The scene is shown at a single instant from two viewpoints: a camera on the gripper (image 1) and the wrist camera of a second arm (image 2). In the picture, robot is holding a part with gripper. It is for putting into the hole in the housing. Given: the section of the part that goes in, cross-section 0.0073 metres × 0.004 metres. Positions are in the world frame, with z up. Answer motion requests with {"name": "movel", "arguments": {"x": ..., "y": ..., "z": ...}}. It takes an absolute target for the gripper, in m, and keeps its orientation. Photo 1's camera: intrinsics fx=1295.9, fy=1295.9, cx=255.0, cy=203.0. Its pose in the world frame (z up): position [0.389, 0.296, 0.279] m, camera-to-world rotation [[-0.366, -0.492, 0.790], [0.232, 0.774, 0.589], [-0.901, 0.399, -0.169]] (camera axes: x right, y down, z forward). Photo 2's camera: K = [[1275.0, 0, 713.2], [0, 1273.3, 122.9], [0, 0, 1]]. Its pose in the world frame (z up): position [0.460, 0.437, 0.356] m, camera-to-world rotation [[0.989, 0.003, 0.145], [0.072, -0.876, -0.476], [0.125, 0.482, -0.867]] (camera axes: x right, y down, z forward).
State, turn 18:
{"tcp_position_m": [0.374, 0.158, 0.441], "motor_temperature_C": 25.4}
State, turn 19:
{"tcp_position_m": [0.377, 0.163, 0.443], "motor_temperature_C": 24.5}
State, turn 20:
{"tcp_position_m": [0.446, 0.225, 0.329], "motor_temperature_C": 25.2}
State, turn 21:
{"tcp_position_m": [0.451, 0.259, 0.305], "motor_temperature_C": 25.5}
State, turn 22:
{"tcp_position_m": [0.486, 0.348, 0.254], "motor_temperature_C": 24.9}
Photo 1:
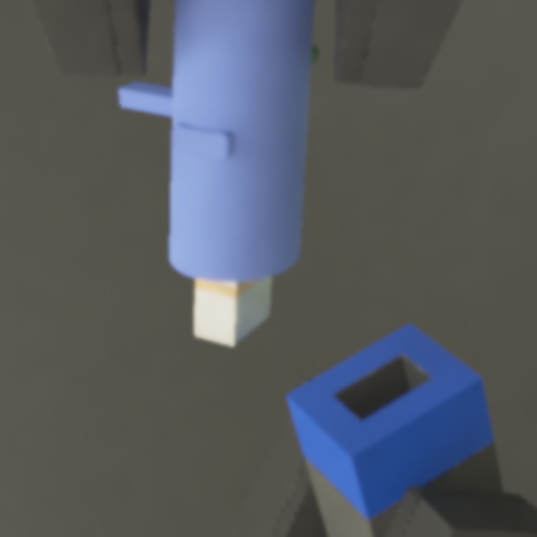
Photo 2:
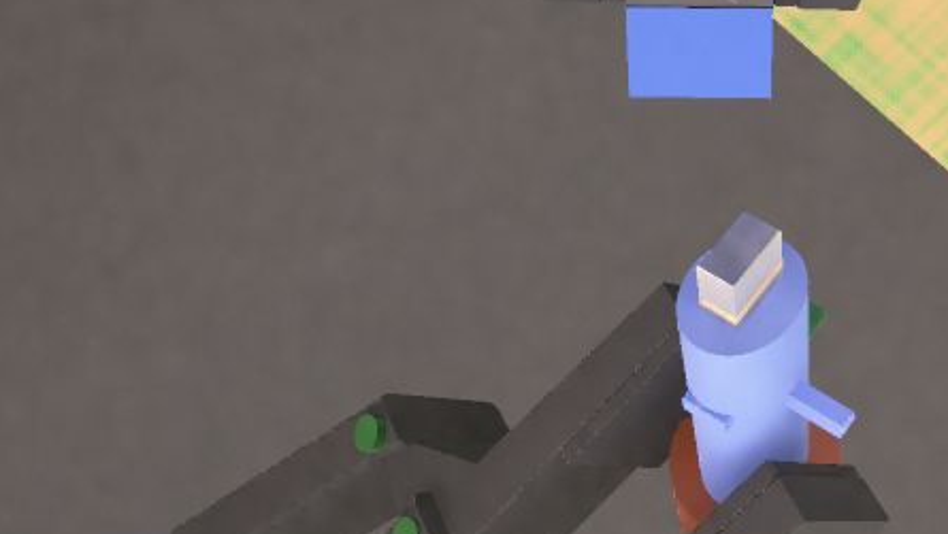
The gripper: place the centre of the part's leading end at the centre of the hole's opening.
{"name": "movel", "arguments": {"x": 0.483, "y": 0.361, "z": 0.242}}
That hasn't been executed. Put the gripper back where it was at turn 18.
{"name": "movel", "arguments": {"x": 0.374, "y": 0.158, "z": 0.441}}
